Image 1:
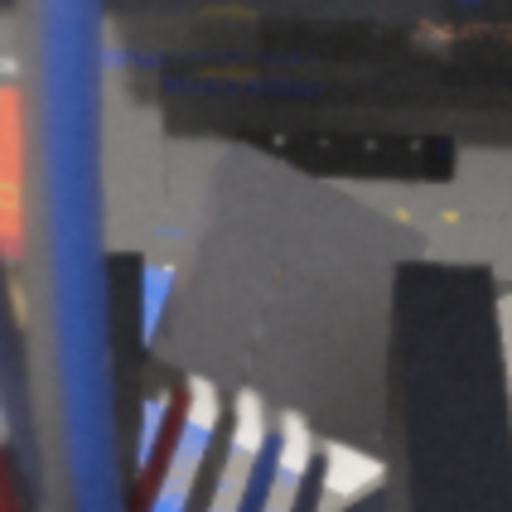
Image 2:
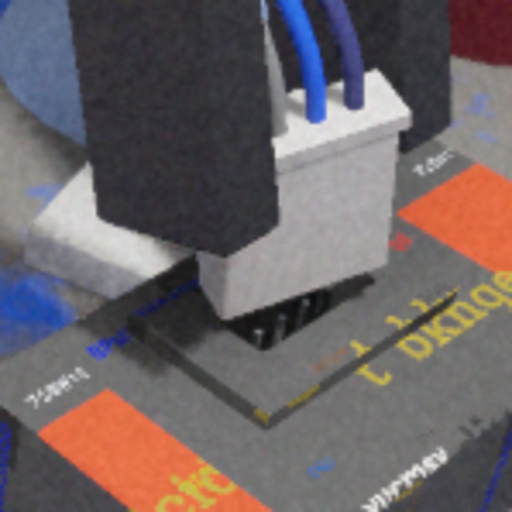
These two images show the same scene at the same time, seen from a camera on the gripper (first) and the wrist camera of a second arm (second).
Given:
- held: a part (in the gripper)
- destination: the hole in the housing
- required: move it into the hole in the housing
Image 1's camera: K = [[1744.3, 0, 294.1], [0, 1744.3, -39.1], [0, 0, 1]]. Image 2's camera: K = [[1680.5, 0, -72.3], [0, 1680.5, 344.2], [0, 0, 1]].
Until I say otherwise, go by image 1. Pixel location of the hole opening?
(347, 156)
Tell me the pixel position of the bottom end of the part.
(319, 203)
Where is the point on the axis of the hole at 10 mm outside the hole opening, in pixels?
(347, 249)
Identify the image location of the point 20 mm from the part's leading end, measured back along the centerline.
(260, 397)
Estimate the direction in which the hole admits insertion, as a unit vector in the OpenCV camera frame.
[0.02, -0.74, 0.67]
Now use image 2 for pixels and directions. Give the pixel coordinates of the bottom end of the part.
(292, 273)
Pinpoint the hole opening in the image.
(297, 299)
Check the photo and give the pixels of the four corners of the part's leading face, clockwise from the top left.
(197, 281), (360, 225), (388, 265), (221, 323)
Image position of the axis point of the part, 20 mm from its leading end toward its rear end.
(296, 143)
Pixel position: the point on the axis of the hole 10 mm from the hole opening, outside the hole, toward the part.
(313, 230)
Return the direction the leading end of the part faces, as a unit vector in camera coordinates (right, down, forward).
[0.14, 0.63, 0.76]
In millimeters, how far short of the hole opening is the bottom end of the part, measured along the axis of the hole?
5.2 mm
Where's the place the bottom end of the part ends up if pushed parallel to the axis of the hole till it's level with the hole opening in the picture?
(283, 308)
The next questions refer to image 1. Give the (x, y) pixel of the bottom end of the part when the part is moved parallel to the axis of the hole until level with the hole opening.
(320, 156)
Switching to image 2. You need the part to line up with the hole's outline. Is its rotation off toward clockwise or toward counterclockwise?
It's off toward clockwise.
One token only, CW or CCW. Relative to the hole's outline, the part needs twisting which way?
CCW
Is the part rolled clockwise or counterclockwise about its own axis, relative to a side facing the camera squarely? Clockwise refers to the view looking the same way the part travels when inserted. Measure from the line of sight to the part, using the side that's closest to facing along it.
Counterclockwise
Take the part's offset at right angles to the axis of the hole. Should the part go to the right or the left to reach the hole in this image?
The right
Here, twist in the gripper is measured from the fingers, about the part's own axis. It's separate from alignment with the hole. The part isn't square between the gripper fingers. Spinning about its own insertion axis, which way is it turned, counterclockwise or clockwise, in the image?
clockwise
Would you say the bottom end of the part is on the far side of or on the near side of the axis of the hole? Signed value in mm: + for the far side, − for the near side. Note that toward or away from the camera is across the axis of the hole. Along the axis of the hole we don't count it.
-2.2
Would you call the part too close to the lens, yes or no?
Yes
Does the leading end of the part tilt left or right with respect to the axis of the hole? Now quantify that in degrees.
Right, 7°
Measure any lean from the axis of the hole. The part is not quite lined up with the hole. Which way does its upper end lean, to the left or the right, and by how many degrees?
To the left, 7°
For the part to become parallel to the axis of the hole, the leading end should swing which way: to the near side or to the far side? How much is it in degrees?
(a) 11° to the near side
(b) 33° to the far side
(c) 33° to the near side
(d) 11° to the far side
a
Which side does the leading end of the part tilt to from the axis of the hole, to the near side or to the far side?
Far side
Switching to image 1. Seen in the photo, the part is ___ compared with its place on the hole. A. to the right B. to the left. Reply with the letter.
B
